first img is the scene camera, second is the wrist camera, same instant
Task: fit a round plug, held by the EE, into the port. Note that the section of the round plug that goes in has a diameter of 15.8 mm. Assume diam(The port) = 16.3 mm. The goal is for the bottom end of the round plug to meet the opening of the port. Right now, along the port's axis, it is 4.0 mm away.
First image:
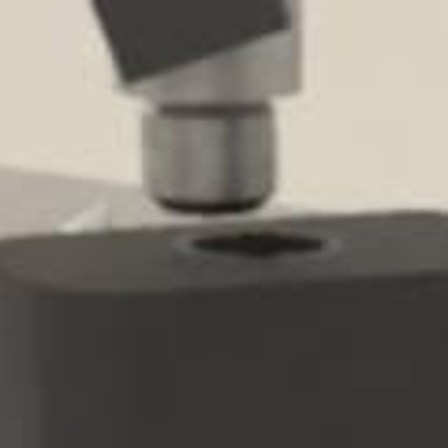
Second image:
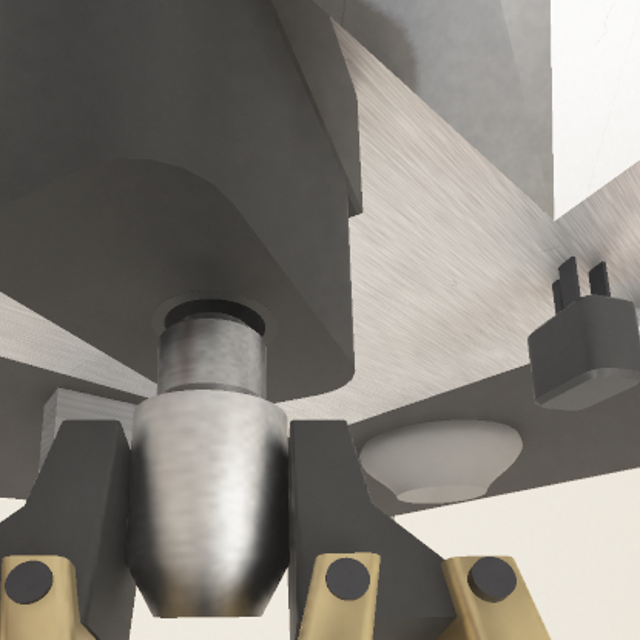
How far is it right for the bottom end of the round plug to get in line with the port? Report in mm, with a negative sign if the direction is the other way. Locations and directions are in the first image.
6

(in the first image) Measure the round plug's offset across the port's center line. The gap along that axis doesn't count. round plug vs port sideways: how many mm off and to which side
6 mm, left
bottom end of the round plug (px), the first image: (210, 209)
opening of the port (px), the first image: (259, 244)
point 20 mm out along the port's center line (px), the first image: (255, 72)
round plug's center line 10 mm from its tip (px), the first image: (208, 123)
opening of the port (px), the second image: (215, 327)
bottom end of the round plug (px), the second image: (213, 332)
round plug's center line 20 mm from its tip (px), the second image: (211, 460)
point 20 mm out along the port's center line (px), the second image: (213, 445)
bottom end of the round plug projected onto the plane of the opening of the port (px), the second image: (213, 308)
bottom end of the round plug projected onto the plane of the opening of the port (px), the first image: (211, 243)
